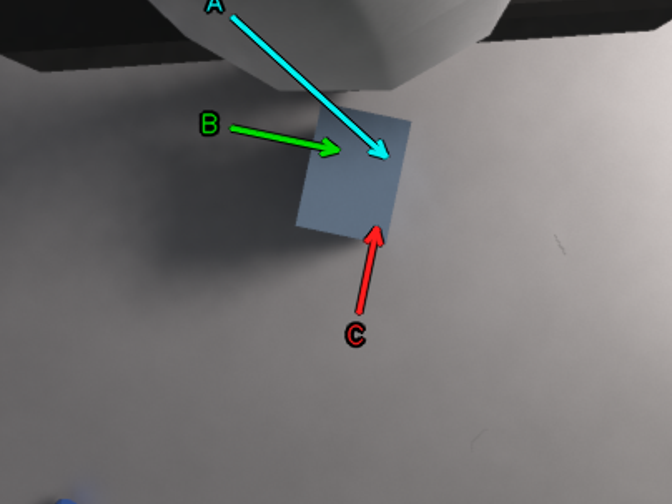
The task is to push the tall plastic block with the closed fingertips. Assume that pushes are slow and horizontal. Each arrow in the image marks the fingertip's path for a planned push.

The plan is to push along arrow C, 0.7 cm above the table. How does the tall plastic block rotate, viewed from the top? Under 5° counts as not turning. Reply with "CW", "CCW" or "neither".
CCW
